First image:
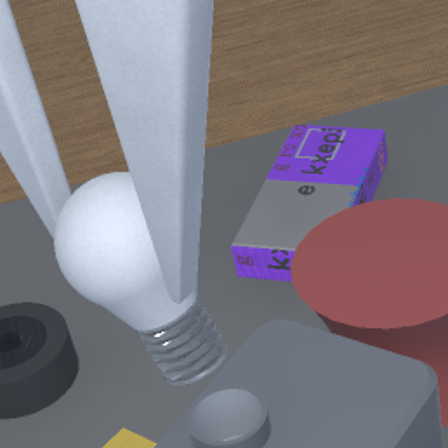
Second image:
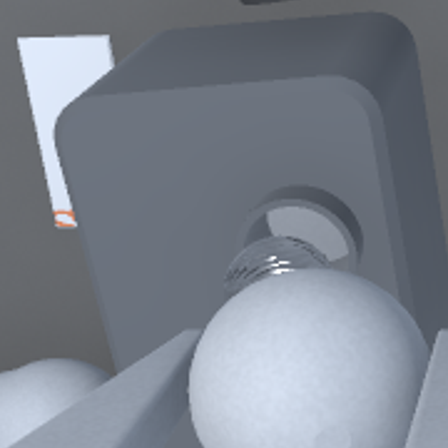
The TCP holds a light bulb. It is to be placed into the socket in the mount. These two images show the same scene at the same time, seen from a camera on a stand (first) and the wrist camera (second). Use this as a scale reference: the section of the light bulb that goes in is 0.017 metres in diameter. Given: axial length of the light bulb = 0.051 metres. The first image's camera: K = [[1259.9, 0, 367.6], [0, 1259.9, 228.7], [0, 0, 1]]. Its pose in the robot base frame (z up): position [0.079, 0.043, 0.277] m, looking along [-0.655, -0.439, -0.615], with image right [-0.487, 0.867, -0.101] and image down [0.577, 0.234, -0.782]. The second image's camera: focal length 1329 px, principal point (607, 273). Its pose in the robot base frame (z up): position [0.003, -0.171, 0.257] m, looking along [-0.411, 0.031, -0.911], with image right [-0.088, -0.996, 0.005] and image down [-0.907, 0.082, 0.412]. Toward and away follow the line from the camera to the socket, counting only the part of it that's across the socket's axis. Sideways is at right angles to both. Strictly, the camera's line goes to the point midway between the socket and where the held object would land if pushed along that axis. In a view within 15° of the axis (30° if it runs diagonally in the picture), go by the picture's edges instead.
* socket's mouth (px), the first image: (226, 414)
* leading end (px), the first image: (197, 364)
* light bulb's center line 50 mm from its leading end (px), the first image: (94, 189)
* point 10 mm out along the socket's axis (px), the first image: (219, 386)
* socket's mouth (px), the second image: (296, 255)
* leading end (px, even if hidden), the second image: (278, 285)
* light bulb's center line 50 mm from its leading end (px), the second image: (330, 437)
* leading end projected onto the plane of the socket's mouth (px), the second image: (304, 235)
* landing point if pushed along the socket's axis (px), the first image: (212, 421)
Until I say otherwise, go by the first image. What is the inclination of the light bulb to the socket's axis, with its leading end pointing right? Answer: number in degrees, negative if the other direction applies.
14
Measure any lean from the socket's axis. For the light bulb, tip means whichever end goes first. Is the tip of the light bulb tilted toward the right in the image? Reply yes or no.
yes
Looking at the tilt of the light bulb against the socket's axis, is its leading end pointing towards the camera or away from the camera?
towards
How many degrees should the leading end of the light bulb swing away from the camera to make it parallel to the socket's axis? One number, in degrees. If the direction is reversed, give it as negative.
14
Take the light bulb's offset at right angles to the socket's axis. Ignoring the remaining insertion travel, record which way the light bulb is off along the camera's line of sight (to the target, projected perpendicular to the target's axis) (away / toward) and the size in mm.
Toward, 1.0 mm
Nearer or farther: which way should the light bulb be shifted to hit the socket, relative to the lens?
Farther
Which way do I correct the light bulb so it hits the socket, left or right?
right
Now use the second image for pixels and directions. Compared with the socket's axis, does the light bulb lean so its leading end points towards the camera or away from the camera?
away
